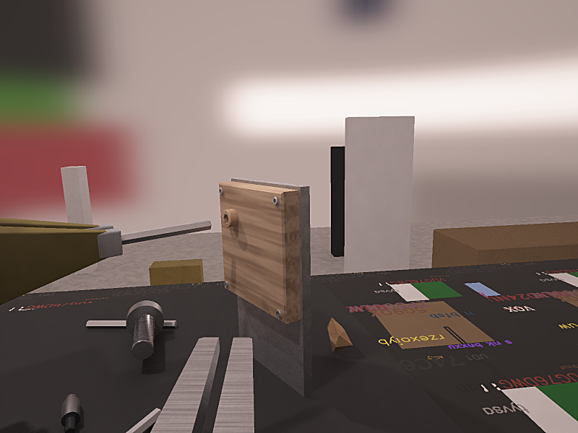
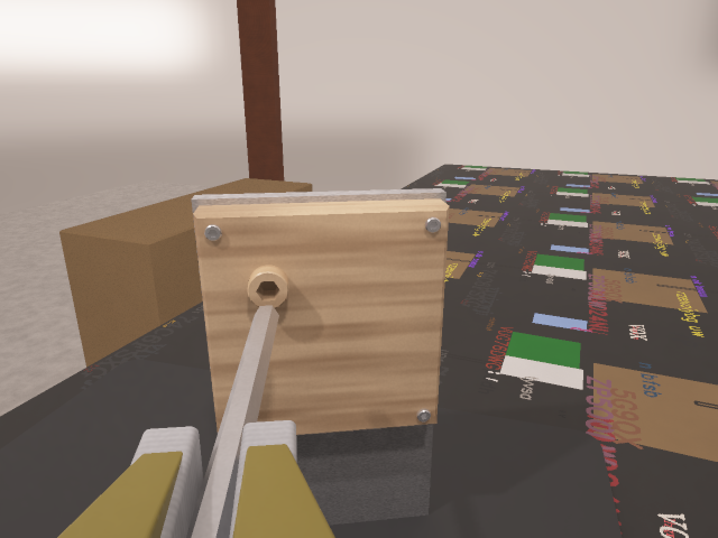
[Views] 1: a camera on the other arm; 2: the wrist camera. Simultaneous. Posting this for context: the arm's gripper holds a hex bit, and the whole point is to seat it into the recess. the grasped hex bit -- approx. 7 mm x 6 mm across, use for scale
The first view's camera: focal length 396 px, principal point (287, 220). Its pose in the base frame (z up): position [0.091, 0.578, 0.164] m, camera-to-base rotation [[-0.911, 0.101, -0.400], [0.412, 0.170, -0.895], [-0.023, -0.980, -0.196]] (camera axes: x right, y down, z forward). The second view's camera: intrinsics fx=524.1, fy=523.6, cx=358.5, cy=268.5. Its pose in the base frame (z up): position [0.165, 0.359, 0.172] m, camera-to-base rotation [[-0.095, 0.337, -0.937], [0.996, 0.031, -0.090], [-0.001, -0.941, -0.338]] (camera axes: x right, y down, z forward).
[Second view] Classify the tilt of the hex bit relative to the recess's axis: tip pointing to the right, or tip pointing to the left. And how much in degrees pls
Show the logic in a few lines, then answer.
Tip at (266, 314)
50 mm back along its center line: (237, 430)
If it were straight, that would be at (257, 422)
The difference has a component of 20.0 px to the left
At about 5.29 px/mm, that's 20.0 / 5.29 = 3.8 mm
Its rear end leans asin(3.8 / 50) = 4° that way, so its tip points to the right
So: 4 deg right
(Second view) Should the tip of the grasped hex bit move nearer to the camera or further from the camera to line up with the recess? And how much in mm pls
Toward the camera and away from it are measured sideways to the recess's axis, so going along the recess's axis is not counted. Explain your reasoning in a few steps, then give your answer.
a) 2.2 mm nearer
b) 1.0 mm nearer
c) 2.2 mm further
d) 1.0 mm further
The second view: tip at (266, 314), recess at (268, 291)
The first view: tip at (209, 224), recess at (226, 218)
Let g be the gap along the axis, d the offset away from the second view's camera, and s the offset to the right in the second view
s ≈ 0.2 mm
In the second view it looks 6.7 mm out along the axis: 0.38 g + 0.93 d = 6.7
In the first view it looks 11.2 mm out along the axis: 0.89 g + 0.16 d - 0.43 s = 11.2
Solving: g = 12.3 mm, d = 2.2 mm
So: a
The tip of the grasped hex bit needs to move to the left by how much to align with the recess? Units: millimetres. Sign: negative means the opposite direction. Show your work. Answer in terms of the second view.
Tip at (266, 314), recess at (268, 291)
Gap along the axis ≈ 12.3 mm
Pushed straight in, it lands at (268, 297)
Its miss has a component of 0.8 px to the right
Scale that way ≈ 3.35 px/mm
Offset = 0.8 / 3.35 = 0.2 mm
So: 0.2
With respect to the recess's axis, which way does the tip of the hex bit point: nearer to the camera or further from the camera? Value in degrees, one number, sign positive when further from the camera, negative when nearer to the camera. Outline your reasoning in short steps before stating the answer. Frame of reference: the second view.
Tip at (266, 314)
50 mm back along its center line: (237, 430)
If it were straight, that would be at (257, 422)
The difference has a component of 8.8 px further from the camera
At about 4.38 px/mm, that's 8.8 / 4.38 = 2.0 mm
Its rear end leans asin(2.0 / 50) = 2° that way, so its tip points nearer to the camera
So: -2
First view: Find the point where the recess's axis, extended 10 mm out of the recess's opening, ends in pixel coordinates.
(212, 220)
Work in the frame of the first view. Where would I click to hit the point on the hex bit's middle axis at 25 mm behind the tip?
(172, 230)
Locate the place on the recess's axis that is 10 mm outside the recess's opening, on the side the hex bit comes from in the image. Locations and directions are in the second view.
(267, 304)
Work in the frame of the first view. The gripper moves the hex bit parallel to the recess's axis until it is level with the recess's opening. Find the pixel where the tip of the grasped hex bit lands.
(226, 221)
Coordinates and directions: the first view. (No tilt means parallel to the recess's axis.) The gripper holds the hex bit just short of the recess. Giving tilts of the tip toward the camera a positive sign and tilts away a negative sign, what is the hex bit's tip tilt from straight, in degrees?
+5°
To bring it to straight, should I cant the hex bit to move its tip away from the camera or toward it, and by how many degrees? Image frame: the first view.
Tip away from the camera, 5°
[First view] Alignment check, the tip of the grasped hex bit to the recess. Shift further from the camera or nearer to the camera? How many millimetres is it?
0.5 mm nearer
